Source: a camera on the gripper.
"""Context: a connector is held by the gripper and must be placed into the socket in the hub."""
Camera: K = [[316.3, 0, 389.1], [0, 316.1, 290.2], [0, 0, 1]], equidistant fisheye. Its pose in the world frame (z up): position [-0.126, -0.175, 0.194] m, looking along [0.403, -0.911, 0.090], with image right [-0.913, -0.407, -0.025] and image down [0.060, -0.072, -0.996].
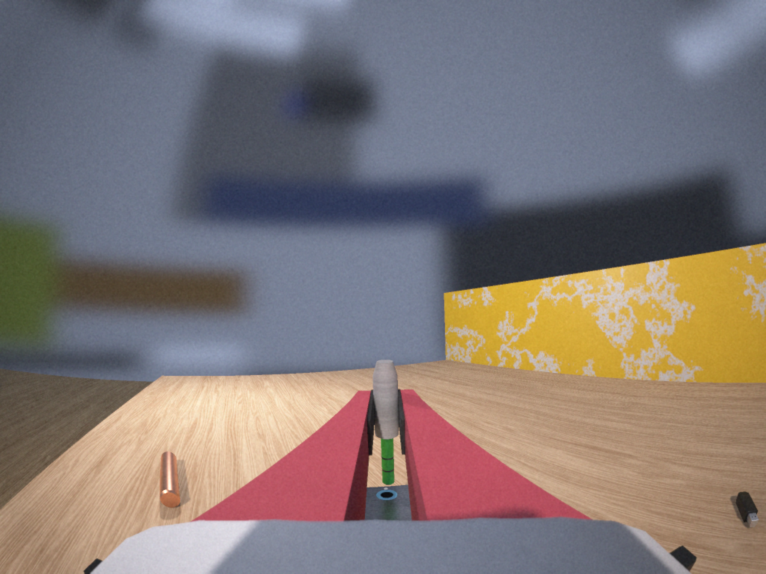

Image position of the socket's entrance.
(386, 494)
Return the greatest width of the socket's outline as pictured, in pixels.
13
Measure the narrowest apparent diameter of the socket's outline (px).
6
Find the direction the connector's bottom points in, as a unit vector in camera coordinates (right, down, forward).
[0.02, 1.00, 0.00]
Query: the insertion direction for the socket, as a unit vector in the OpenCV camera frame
[0.03, 1.00, -0.09]
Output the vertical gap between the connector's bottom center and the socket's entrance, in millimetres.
6
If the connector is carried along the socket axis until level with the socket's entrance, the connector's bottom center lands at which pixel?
(388, 491)
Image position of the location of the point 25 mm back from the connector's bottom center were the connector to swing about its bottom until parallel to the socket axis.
(387, 440)
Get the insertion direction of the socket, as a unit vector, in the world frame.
[0.00, 0.00, -1.00]
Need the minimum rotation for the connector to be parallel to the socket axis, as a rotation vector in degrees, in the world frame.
[5, 2, 0]
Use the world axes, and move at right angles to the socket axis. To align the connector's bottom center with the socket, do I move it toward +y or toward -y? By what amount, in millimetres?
3 mm +y
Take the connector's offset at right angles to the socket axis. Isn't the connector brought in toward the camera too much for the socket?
No
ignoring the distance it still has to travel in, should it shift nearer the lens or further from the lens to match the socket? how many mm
nearer the lens, 3 mm
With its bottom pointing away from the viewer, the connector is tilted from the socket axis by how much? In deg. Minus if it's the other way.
5
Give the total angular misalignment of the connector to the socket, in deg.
5
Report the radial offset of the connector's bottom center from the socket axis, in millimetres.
3
